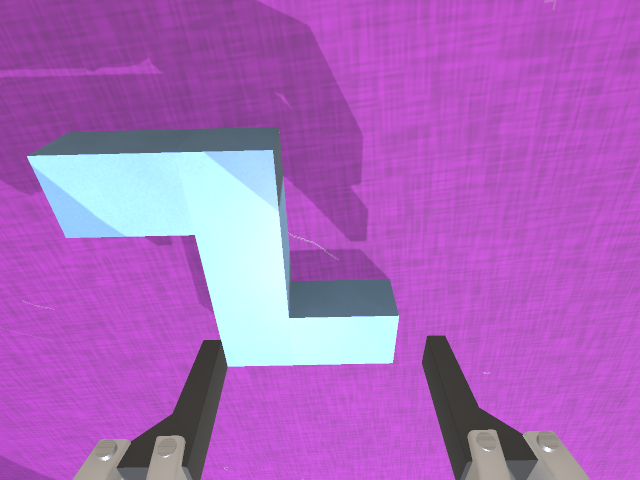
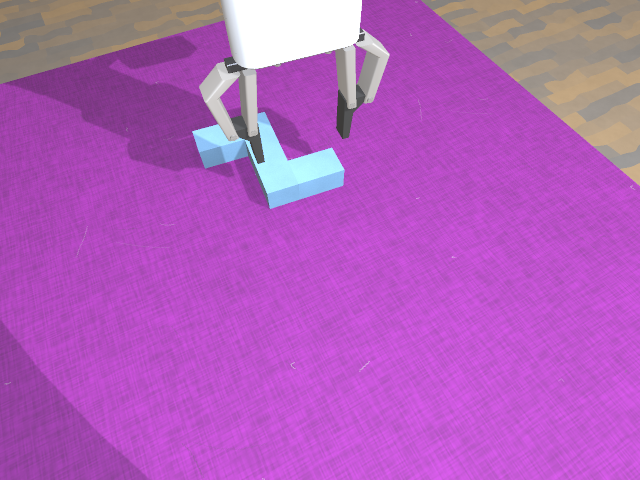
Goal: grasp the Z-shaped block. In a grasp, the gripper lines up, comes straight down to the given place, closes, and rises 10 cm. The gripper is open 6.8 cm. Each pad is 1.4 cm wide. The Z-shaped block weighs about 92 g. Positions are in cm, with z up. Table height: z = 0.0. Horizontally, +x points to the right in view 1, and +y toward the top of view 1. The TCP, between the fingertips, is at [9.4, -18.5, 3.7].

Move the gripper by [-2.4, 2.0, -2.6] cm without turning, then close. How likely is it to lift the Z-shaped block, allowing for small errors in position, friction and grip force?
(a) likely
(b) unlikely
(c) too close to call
a
